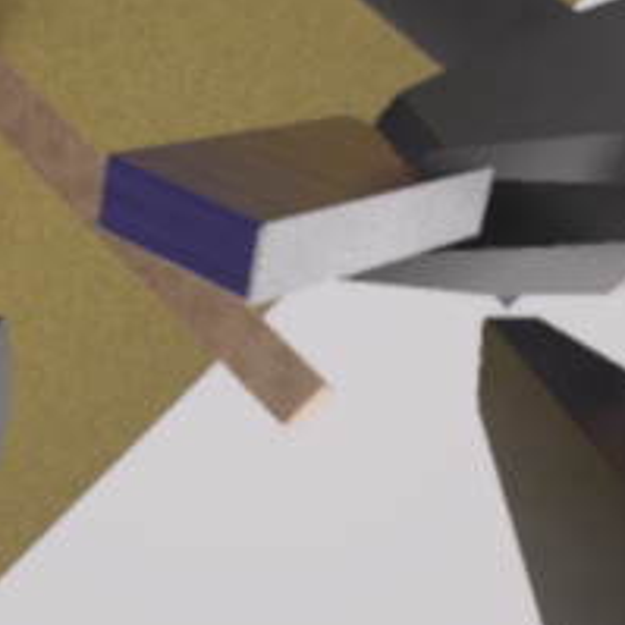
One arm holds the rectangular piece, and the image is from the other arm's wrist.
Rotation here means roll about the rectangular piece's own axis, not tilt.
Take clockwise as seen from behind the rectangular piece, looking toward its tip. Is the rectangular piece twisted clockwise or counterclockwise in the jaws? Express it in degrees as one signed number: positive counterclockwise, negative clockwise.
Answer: -30
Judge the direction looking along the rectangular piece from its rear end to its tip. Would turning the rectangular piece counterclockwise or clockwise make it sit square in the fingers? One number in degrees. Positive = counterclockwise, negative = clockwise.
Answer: +30
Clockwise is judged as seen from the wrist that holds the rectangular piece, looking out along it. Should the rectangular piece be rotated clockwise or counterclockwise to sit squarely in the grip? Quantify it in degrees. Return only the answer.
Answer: counterclockwise, 30°
